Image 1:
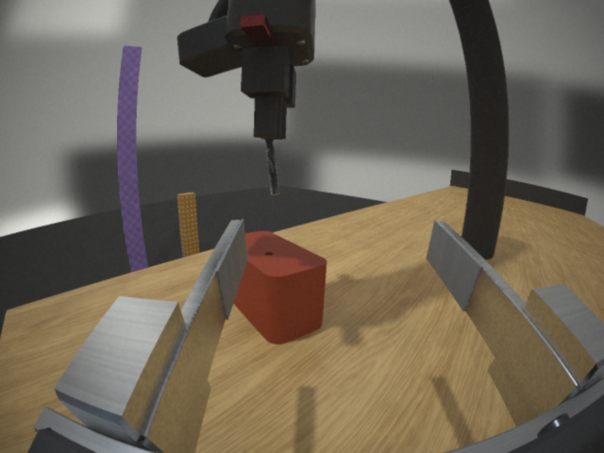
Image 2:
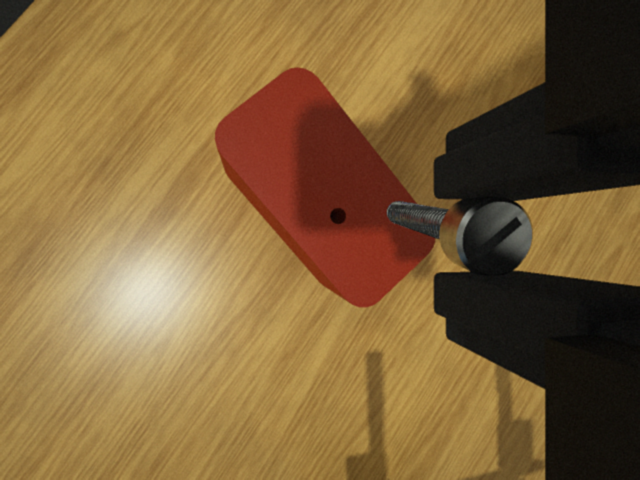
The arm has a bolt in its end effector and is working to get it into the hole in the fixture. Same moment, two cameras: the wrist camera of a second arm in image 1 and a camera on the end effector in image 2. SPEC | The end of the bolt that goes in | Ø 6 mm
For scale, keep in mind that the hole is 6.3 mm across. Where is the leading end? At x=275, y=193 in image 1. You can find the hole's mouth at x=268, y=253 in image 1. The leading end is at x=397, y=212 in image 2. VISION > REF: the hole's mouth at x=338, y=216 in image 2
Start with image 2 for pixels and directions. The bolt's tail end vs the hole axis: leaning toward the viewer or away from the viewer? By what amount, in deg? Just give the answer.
Toward, 7.5 degrees
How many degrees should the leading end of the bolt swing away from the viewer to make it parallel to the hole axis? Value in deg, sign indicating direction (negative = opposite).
-7.5
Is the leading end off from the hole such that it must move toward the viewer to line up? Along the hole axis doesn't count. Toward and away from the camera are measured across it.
Yes
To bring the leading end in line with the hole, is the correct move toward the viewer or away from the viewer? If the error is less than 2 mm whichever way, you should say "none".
Toward
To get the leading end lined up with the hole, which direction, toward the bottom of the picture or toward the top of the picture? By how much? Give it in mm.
Up, 2.1 mm
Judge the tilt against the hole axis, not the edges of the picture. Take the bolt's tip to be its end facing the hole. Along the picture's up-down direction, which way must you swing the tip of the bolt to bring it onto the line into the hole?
Downward
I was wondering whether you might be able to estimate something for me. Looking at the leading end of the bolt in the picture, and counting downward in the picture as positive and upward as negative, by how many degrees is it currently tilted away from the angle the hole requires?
-7.4°
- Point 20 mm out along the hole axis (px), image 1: x=268, y=226
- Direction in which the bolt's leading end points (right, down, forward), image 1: [0.09, 0.90, 0.43]
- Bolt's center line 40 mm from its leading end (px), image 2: x=483, y=234
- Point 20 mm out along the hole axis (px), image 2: x=354, y=212
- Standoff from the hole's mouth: 42.5 mm
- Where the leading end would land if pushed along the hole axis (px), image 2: x=350, y=219
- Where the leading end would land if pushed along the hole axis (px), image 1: x=275, y=254
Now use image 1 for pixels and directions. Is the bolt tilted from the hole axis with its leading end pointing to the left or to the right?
Right
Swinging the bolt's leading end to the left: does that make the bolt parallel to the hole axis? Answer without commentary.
Yes
